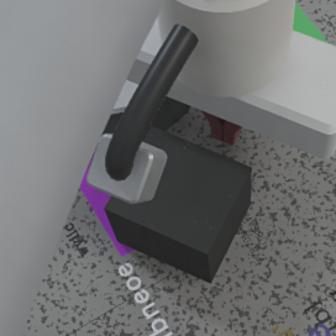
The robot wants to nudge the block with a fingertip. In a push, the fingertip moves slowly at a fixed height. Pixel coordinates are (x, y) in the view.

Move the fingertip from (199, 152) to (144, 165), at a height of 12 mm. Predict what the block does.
It slides, and turns counterclockwise by about 25° (seen from above).
